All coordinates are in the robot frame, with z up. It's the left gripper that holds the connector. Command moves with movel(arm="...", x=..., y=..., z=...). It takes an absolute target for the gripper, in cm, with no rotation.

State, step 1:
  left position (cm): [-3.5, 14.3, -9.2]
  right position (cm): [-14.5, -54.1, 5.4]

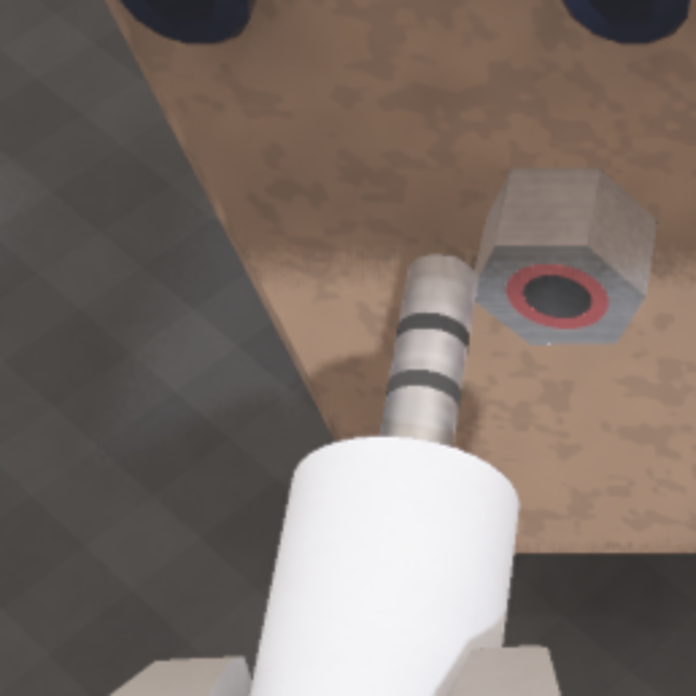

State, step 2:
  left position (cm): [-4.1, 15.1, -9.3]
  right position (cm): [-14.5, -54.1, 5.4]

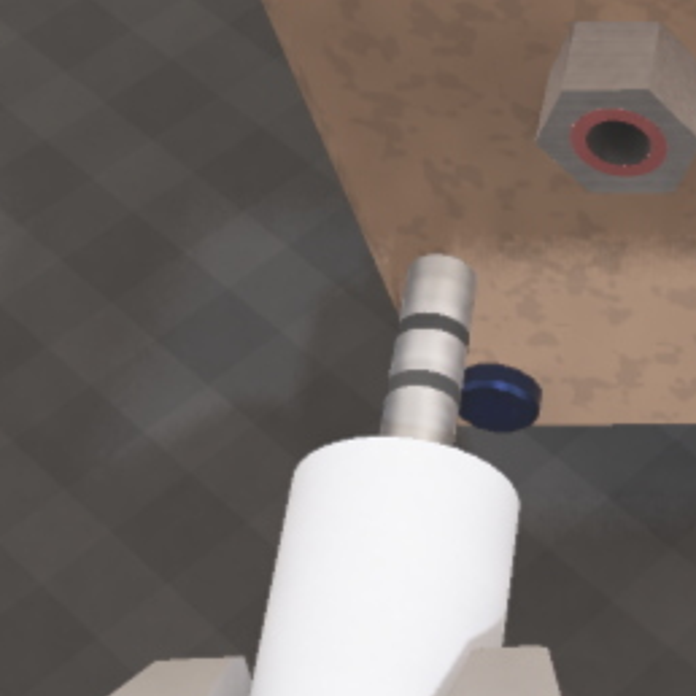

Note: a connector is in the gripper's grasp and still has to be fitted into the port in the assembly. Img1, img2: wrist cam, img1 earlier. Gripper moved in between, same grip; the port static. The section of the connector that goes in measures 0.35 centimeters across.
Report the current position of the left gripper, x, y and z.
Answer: [-4.1, 15.1, -9.3]
